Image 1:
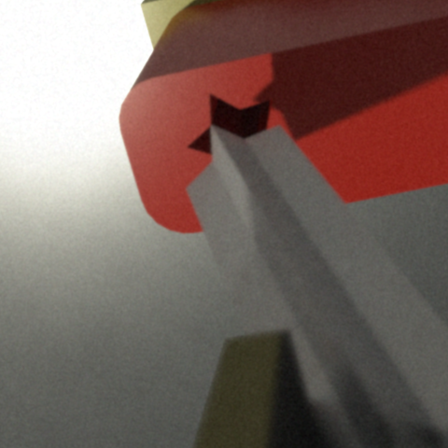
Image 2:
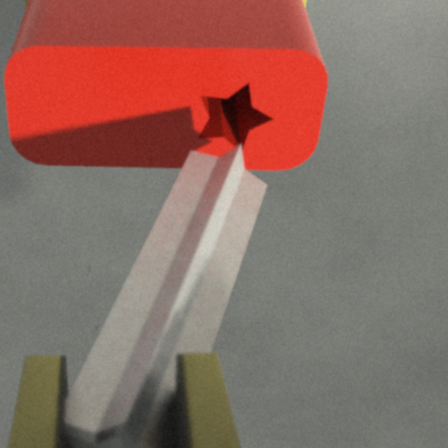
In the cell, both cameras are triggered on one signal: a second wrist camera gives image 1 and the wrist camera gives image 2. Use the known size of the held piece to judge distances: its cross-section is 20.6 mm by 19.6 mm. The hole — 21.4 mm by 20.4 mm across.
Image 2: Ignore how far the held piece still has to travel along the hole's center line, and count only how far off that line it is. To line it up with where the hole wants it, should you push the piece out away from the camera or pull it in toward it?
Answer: Pull in
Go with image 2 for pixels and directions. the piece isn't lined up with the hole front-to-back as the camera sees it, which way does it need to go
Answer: forward, toward the camera
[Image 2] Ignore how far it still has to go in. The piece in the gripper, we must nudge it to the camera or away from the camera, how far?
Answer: To the camera, 2 mm.
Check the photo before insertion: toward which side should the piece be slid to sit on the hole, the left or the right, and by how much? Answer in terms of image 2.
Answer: The right, 3 mm
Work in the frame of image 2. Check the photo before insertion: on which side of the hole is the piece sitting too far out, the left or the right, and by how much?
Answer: The left, 3 mm
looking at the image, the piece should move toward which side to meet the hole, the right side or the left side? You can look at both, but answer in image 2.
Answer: the right side
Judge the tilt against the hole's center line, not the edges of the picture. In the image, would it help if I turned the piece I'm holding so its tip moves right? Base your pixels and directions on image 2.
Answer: No
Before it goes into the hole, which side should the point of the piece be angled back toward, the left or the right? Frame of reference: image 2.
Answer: It should be angled back toward the left.
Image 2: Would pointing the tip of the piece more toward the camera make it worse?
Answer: No
